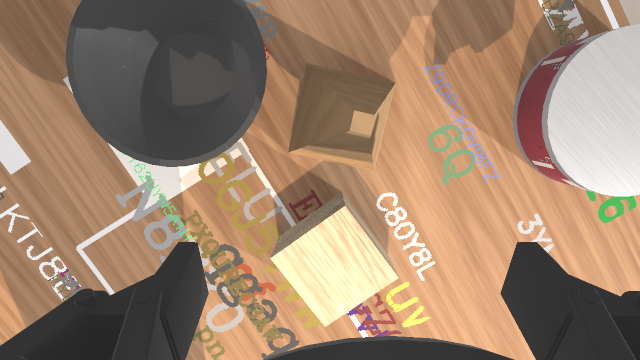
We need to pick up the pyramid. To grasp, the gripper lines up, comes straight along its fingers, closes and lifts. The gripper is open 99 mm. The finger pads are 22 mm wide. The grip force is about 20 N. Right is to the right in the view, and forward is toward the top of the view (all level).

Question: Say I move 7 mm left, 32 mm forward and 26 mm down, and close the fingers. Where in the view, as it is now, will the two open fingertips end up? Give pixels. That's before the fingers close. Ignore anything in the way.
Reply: (203, 160) and (463, 159)

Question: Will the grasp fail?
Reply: No.
